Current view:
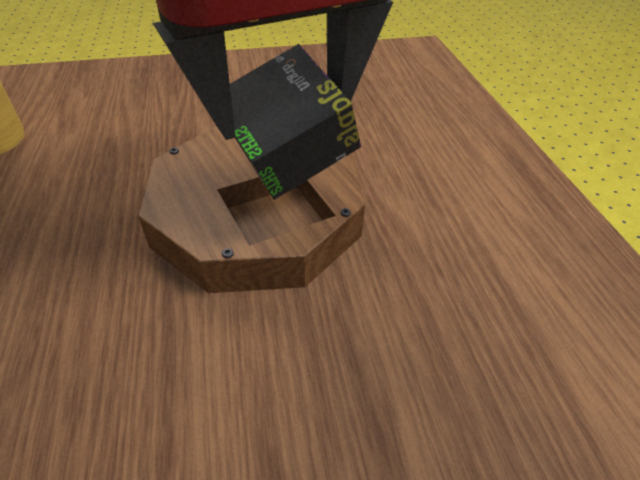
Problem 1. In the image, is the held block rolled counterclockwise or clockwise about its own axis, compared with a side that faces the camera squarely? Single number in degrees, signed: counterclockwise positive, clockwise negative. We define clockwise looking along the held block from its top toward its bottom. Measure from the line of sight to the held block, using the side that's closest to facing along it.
10.2
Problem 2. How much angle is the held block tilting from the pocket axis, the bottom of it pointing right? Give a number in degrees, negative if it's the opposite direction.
14.8
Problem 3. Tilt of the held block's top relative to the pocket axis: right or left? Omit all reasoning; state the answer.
left
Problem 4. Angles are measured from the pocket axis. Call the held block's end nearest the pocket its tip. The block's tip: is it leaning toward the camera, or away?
away
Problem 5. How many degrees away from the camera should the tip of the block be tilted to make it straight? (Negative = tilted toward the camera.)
-16.3°
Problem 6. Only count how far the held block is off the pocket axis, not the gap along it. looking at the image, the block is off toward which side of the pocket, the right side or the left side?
the right side
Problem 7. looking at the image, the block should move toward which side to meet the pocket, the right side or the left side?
the left side
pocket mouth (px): [274, 202]
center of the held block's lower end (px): [294, 141]
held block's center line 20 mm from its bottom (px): [283, 115]
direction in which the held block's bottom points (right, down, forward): [0.21, 0.44, 0.87]
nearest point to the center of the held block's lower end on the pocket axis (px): [270, 142]
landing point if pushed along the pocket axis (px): [296, 201]
